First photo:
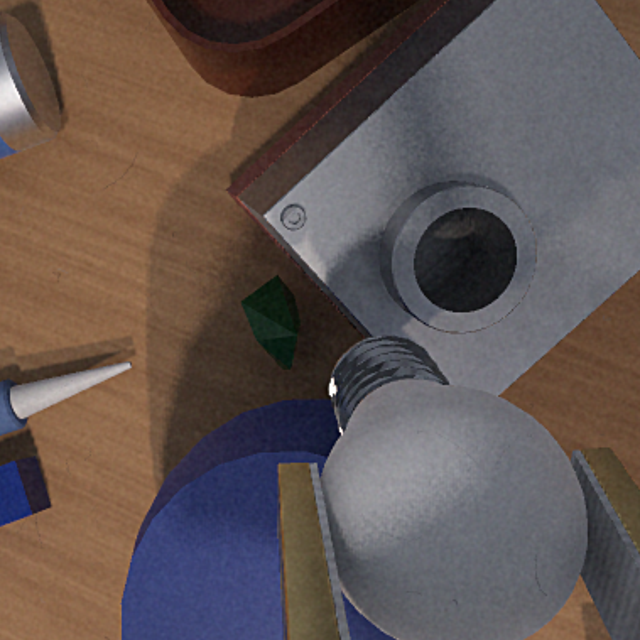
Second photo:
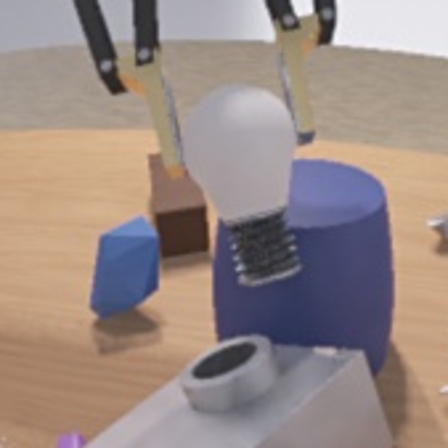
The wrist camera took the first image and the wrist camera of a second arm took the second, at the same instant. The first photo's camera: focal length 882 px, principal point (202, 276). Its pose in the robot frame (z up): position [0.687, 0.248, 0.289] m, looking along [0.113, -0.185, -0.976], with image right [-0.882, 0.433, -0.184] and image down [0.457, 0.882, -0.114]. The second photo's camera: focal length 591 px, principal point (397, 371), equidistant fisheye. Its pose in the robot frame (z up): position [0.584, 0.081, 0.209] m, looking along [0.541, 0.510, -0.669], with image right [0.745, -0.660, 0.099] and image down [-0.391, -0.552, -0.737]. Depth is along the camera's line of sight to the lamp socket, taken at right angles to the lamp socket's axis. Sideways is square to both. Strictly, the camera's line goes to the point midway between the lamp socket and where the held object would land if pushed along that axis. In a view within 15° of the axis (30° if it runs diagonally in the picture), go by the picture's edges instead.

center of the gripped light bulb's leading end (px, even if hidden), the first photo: (382, 384)
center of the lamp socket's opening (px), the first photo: (465, 260)
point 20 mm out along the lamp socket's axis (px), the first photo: (500, 276)
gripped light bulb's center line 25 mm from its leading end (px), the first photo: (407, 435)
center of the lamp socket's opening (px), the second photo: (224, 360)
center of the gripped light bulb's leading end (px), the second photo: (270, 276)
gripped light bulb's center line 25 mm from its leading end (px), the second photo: (255, 214)
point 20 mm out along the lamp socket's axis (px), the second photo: (203, 312)
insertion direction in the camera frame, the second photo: [0.26, 0.85, 0.46]
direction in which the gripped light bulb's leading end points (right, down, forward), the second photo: [0.19, 0.91, 0.36]
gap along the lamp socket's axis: 17 mm
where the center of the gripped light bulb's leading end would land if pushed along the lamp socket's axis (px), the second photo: (284, 314)
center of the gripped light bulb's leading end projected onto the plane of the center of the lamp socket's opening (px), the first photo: (361, 362)

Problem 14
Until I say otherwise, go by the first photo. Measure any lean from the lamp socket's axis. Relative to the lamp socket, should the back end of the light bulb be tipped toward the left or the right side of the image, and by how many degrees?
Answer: Toward the right side, 5.6 degrees

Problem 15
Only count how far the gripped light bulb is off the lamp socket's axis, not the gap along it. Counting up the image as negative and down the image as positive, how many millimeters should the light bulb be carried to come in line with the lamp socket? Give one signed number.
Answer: -25 mm

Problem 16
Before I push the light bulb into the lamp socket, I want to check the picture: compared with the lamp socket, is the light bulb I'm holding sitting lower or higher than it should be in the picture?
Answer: lower

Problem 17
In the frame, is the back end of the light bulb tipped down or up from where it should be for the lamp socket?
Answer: down

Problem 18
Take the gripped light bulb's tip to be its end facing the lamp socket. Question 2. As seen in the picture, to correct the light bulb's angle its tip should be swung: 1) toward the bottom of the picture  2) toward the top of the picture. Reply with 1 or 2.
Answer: 1

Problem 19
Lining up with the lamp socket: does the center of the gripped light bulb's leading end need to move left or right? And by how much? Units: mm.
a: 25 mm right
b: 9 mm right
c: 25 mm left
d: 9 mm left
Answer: a

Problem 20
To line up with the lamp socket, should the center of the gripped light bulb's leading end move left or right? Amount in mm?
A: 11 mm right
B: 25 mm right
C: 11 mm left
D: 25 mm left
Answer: B

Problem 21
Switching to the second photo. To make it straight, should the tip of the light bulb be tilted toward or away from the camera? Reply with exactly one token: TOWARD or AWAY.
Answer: AWAY

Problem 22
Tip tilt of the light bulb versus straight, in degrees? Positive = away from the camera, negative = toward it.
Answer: -5.1°
